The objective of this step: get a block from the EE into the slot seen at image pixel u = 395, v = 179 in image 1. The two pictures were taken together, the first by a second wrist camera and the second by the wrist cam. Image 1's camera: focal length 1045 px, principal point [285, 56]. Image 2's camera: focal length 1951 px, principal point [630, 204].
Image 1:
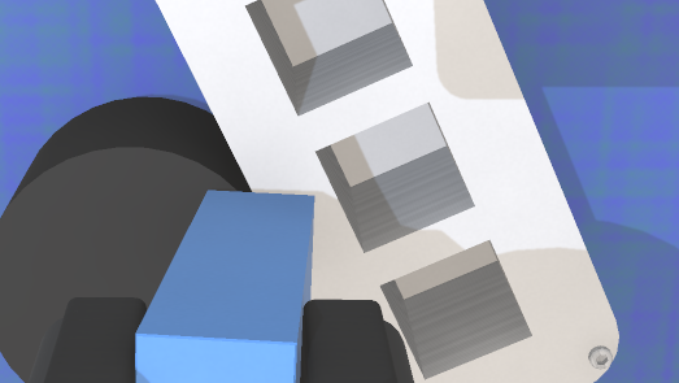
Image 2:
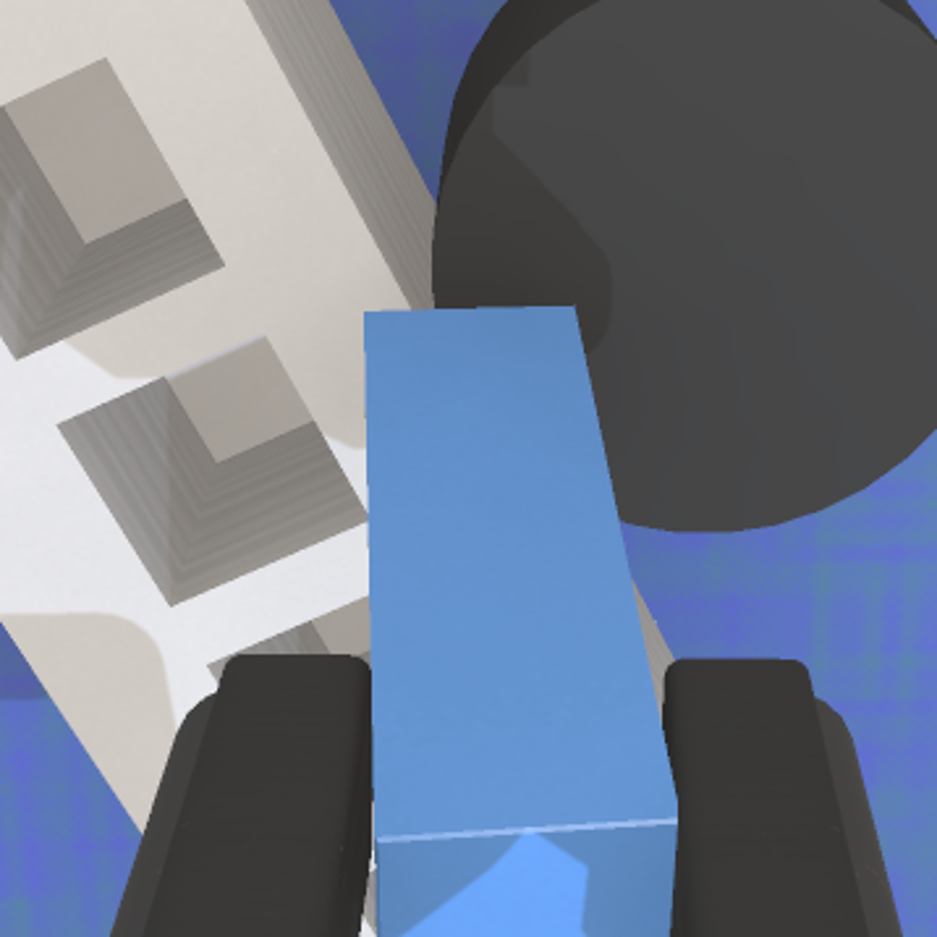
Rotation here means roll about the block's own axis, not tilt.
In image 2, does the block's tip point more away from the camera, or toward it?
Away
